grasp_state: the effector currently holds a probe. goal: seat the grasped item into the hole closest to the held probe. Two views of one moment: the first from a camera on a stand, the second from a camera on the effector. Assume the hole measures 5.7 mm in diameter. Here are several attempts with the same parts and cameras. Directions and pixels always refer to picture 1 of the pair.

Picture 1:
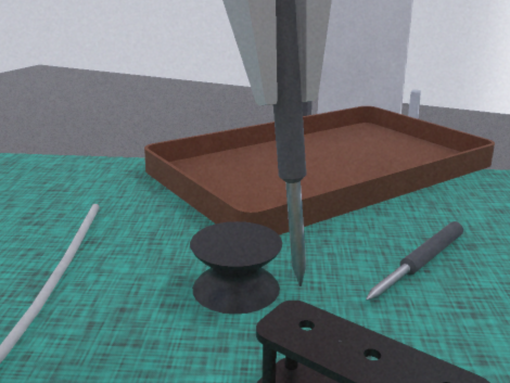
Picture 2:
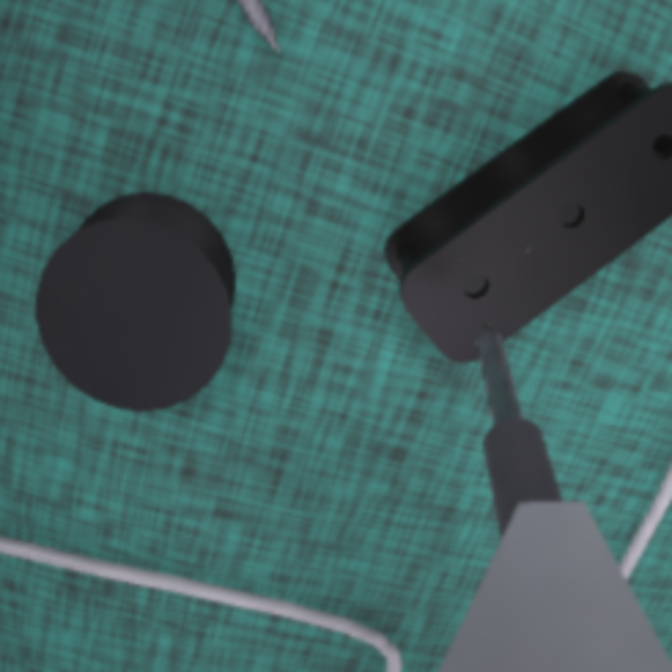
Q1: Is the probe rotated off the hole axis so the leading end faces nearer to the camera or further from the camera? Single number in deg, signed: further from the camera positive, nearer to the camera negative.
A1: -5.4

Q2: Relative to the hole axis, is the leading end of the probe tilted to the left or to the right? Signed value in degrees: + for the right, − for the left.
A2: 6.3

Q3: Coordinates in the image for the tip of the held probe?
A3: (300, 286)

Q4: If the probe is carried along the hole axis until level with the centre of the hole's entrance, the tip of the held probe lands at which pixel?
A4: (298, 323)

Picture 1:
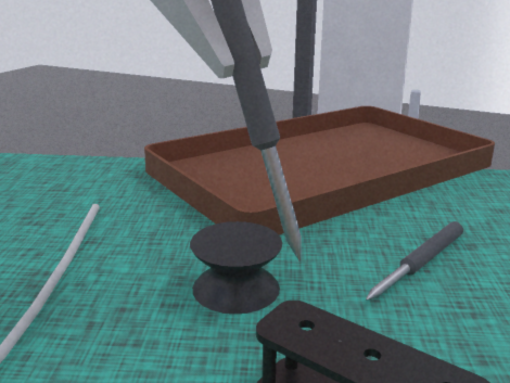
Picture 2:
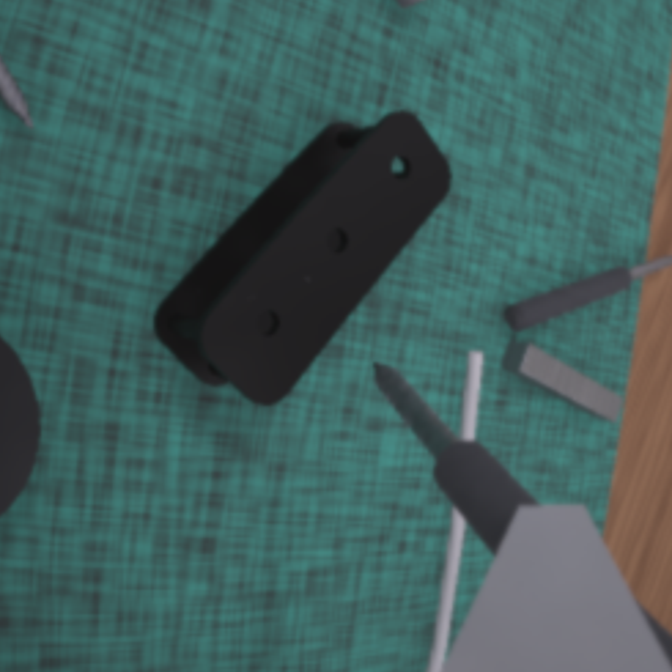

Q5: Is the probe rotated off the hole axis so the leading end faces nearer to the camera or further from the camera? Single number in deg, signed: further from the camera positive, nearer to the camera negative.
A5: -12.7

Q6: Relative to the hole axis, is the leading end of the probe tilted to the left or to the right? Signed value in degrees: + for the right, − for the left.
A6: 18.2

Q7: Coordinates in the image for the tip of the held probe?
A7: (300, 260)

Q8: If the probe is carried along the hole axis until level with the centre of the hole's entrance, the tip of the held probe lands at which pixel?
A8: (296, 338)

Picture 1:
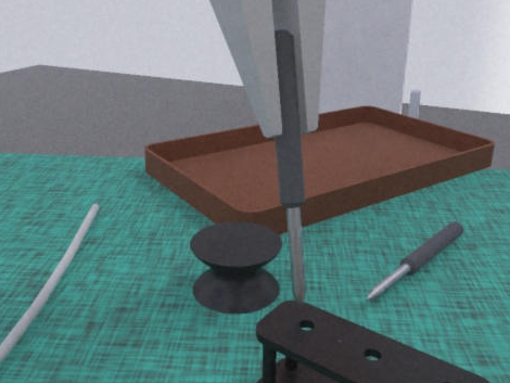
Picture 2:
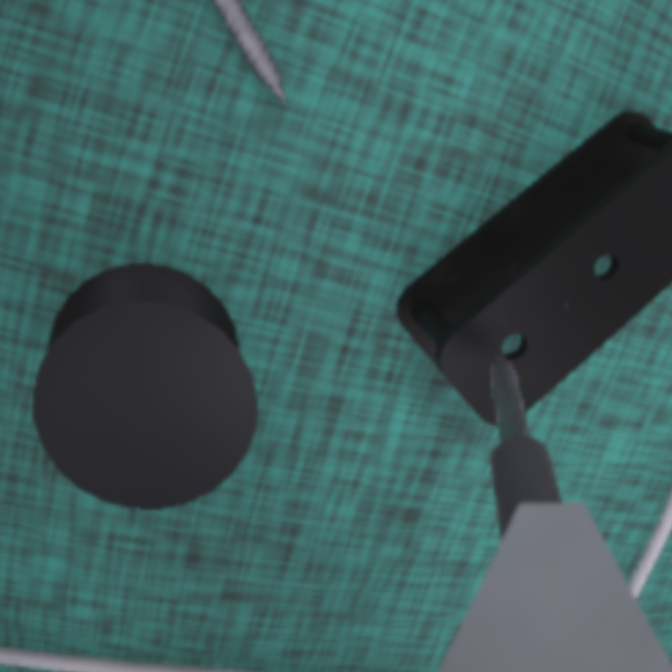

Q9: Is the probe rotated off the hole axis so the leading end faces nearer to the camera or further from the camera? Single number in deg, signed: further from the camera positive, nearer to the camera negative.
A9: -18.1

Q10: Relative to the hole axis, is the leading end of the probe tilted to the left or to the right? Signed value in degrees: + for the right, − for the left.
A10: 7.1

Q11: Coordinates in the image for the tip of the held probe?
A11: (300, 312)

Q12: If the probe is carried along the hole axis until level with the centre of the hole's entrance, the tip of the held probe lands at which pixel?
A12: (300, 317)

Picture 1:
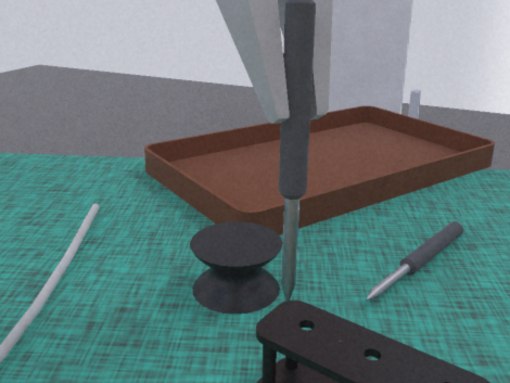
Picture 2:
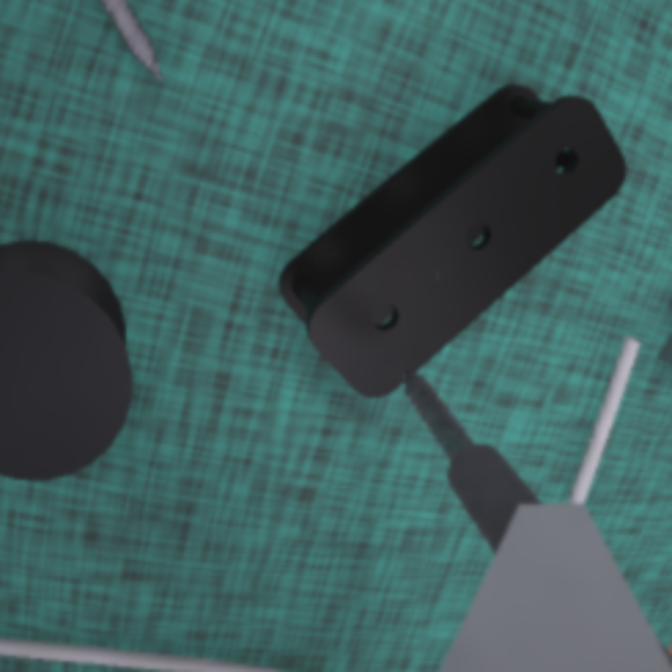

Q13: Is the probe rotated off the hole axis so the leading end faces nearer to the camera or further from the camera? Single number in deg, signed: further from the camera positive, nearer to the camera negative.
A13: -6.2

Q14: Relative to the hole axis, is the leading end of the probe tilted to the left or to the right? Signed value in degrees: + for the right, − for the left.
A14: -0.1

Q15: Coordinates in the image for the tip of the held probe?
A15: (287, 303)

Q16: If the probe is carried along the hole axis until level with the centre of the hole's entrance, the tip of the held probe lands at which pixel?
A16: (286, 329)

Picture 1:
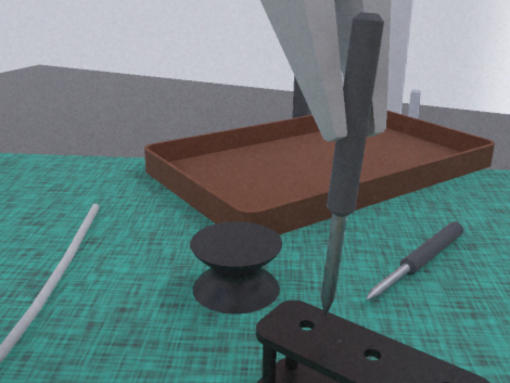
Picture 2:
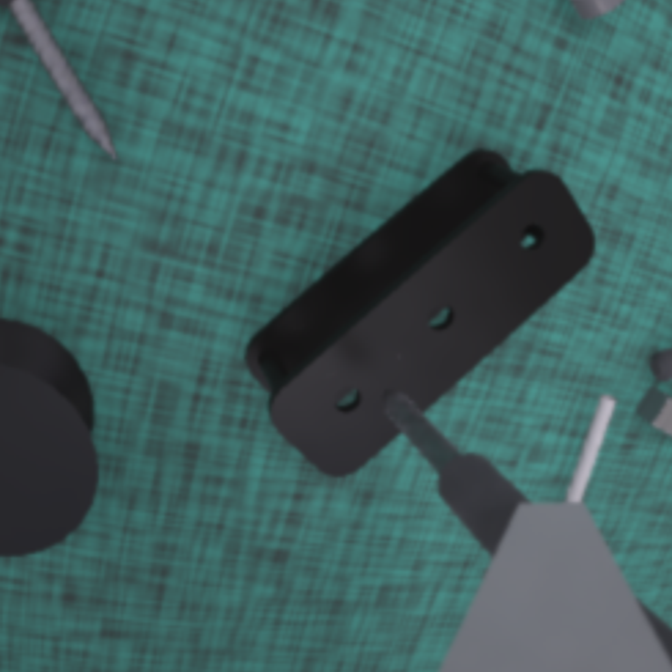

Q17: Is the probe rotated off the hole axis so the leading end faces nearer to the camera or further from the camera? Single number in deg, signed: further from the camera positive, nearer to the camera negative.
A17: -3.4

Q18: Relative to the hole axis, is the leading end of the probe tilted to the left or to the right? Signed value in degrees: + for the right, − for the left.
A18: -4.0

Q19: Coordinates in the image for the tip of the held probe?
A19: (325, 315)

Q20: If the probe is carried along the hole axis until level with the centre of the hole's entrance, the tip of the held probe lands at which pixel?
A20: (323, 332)
